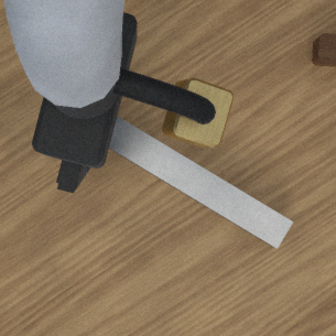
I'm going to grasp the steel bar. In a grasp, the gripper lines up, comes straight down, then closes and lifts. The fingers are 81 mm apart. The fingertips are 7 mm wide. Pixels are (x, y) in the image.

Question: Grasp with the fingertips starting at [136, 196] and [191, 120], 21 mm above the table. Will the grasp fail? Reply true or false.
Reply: true
